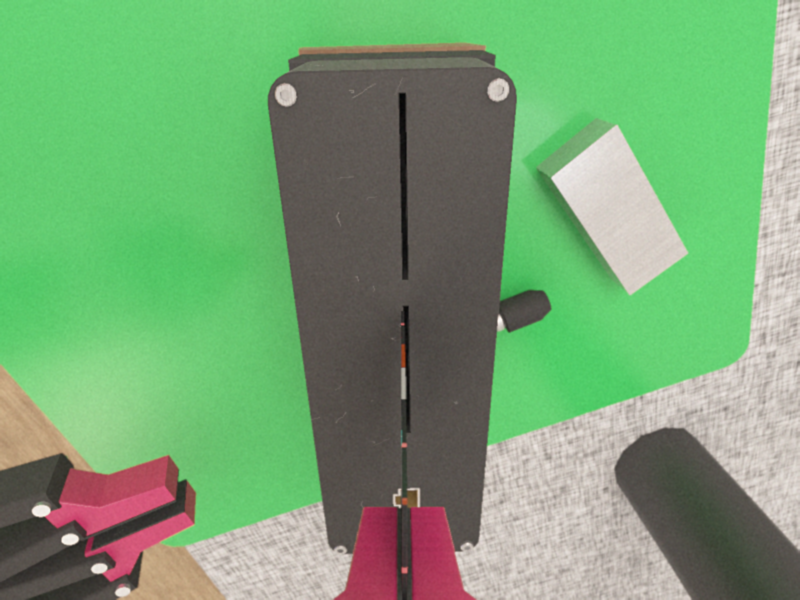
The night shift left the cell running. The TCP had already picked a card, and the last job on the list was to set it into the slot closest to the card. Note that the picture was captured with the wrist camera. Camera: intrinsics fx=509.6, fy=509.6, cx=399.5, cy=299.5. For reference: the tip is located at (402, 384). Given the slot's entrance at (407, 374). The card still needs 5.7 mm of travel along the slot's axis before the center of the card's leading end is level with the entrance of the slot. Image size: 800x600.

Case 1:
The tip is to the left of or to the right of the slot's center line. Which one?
left
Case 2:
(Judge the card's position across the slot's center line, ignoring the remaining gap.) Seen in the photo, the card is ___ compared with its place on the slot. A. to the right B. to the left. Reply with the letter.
B
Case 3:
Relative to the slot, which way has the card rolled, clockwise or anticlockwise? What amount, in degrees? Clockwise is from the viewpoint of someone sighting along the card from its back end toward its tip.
clockwise, 1 deg
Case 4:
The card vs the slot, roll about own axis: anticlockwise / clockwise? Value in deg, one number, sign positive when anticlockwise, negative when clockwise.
-1
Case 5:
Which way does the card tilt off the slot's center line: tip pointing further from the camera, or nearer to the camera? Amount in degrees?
further, 9 deg
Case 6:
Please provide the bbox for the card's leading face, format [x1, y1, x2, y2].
[401, 314, 403, 447]
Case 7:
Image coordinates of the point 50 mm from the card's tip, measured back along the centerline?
(403, 484)
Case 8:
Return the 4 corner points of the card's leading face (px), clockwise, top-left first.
(401, 314), (403, 314), (403, 447), (401, 447)
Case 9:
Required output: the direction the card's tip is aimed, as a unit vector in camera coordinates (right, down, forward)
[0.00, -0.34, 0.94]
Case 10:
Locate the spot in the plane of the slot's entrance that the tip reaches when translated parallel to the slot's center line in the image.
(402, 374)
